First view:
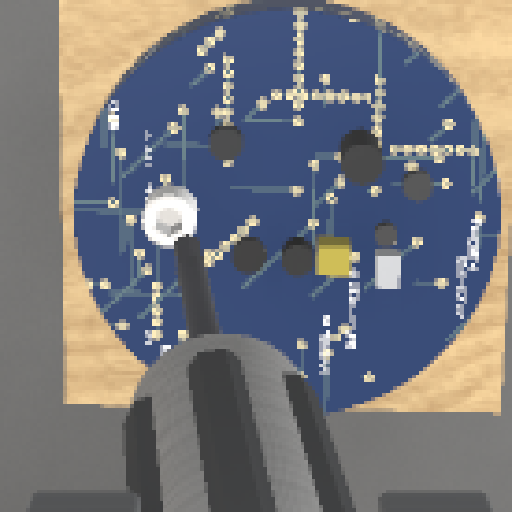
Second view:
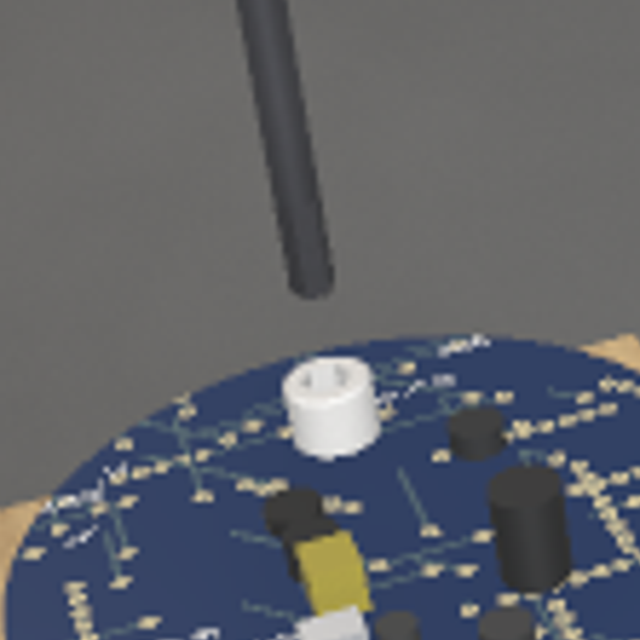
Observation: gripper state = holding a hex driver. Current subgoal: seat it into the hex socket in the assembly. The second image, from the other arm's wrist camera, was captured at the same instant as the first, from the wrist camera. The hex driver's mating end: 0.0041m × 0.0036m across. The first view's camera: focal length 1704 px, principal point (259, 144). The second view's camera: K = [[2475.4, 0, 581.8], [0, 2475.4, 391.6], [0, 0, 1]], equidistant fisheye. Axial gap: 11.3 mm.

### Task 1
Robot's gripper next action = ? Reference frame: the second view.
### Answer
Swing the hex driver's rear end 6.6 degrees away from the viewer, pivoting on its tip. Move the hex driver 3.3 mm away from the viewer. Then slide it straight in.
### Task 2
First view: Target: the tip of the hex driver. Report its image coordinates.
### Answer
(187, 246)
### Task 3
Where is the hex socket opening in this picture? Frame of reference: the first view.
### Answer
(168, 221)
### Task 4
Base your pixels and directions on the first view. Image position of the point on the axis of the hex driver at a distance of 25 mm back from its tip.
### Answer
(199, 310)
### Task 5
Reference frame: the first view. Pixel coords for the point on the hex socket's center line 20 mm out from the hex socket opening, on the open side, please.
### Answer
(159, 266)
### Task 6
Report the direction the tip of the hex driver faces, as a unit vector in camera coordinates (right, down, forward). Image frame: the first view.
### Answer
[-0.10, -0.27, 0.96]
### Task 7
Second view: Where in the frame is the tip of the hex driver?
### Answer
(313, 288)
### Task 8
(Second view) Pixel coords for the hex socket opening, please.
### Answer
(326, 377)
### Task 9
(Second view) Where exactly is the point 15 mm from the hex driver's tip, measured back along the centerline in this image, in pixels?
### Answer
(287, 146)
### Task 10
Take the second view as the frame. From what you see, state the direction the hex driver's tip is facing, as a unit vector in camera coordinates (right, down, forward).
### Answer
[0.08, 0.77, 0.64]
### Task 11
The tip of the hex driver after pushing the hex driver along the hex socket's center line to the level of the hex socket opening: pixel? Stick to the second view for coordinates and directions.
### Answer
(334, 396)
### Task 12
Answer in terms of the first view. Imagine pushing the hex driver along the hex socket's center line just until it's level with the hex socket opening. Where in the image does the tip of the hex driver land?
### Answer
(190, 222)
